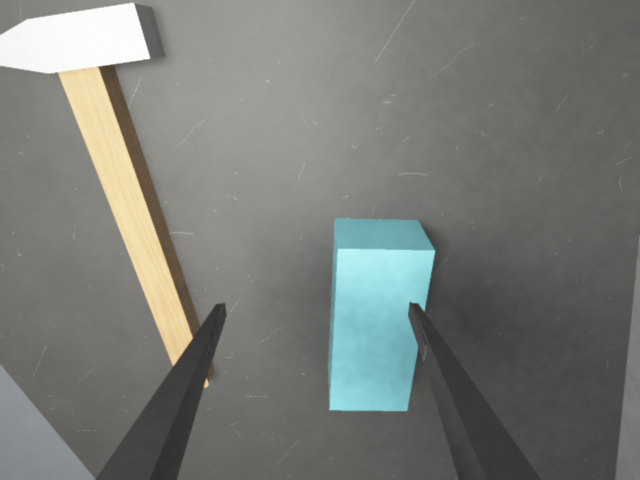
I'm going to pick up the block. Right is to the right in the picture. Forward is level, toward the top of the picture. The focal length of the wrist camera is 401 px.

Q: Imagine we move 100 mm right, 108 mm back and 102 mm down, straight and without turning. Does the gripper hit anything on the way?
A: Yes.
